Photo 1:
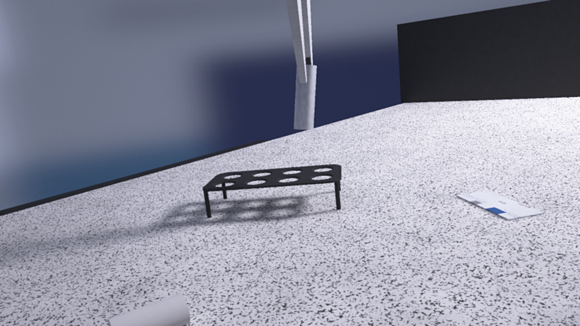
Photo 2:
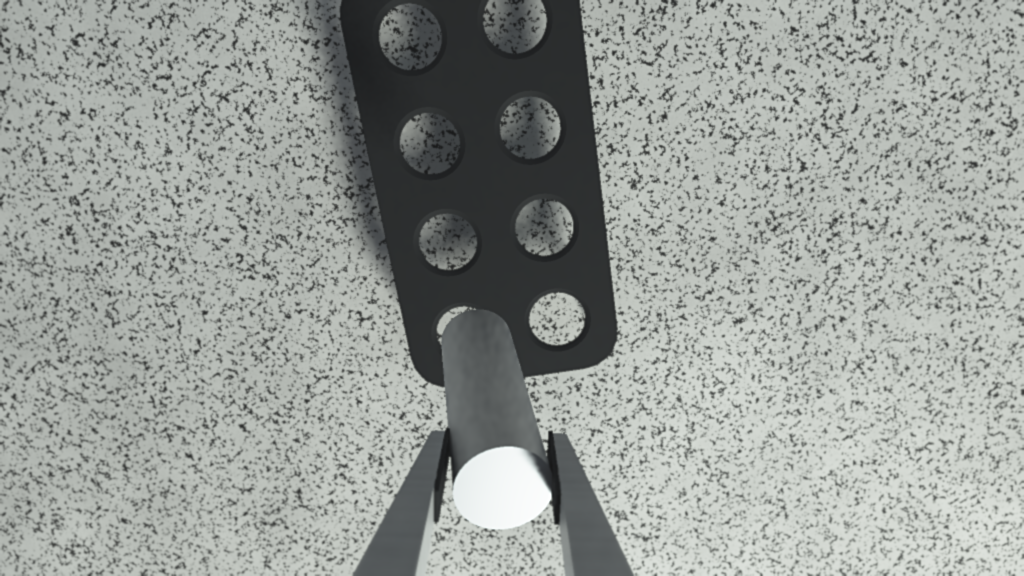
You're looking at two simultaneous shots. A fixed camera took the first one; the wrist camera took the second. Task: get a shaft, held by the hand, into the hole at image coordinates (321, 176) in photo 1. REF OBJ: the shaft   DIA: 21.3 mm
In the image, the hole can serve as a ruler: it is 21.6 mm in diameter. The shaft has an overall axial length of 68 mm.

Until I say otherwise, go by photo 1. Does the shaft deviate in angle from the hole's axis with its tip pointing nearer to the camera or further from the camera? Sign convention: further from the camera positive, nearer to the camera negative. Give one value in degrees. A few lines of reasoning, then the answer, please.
If it were straight, the shaft would be seen about 82° from end-on
It's seen about 88° from end-on
Its rear end leans 88 - 82 = 6° further from the camera, so its tip points nearer to the camera
Answer: -6
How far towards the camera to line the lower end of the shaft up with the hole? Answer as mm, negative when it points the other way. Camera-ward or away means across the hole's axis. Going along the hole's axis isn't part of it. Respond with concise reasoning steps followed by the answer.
Photo 1: tip at [303, 129], hole at [321, 176]
Photo 2: tip at [476, 341], hole at [464, 334]
Let g be the gap along the axis, d the offset away from photo 1's camera, and s the offset to the right in photo 1
s ≈ -14.5 mm
In photo 1 it looks 53.0 mm out along the axis: 0.97 g + 0.24 d = 53.0
In photo 2 it looks 4.0 mm across the axis (right is positive): 0.91 d + 0.41 s = 4.0
Solving: g = 51.9 mm, d = 10.9 mm
Answer: 10.9
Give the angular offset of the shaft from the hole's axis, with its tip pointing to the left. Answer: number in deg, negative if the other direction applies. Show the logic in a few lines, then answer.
Tip at [303, 129]
50 mm back along its center line: [305, 82]
If it were straight, that would be at [299, 82]
The difference has a component of 6.7 px to the right
At about 0.94 px/mm, that's 6.7 / 0.94 = 7.1 mm
Its rear end leans asin(7.1 / 50) = 8° that way, so its tip points to the left
Answer: 8
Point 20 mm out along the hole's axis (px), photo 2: [460, 353]
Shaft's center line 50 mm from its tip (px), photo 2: [494, 438]
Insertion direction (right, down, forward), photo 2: [-0.01, -0.27, 0.96]
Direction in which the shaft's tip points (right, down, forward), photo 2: [-0.13, -0.38, 0.91]
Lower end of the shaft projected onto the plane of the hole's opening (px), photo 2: [482, 292]
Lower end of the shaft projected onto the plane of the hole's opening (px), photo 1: [308, 175]
